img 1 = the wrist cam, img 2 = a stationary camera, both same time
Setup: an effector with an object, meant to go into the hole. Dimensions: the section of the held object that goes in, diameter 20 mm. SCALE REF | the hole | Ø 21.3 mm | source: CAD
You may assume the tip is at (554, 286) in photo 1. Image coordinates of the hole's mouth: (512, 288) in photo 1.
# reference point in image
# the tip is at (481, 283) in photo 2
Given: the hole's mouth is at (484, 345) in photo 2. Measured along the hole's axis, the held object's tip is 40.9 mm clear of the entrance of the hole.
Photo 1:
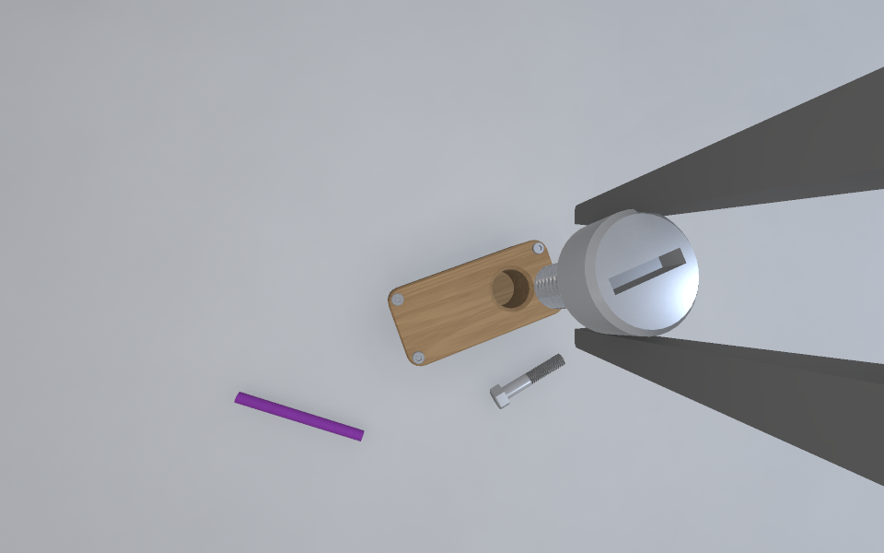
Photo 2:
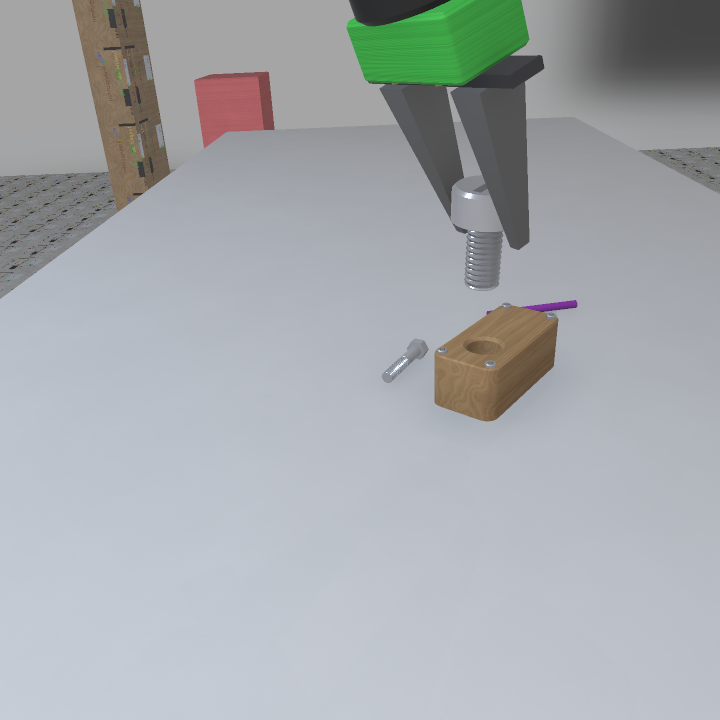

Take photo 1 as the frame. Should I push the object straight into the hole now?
No. Swing the object's back end 5° down in the image and 2° towards the camera, pivoting on its tip. Move the object 1.1 mm down in the image and 5.1 mm towards the camera. Then guide it straight in.
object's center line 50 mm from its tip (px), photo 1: (630, 273)
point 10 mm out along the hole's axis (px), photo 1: (518, 288)
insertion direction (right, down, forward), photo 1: [-0.15, 0.03, 0.99]
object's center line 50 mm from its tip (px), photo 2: (487, 198)
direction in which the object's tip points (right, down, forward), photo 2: [0.03, 0.84, 0.54]
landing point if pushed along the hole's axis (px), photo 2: (478, 348)
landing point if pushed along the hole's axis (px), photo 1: (520, 286)

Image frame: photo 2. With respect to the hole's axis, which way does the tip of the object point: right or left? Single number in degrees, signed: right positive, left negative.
-2

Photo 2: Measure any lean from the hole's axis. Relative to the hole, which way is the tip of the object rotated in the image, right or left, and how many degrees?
Left, 2 degrees
